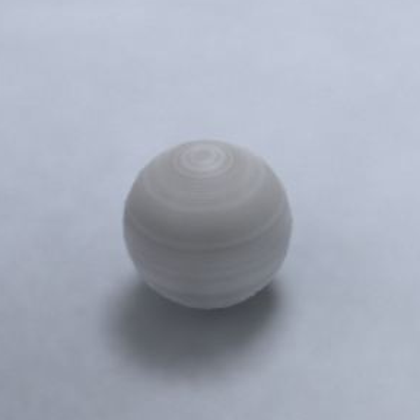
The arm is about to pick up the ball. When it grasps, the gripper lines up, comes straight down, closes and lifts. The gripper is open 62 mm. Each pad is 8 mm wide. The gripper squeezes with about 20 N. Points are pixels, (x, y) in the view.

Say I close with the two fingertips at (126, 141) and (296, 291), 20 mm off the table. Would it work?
Yes.
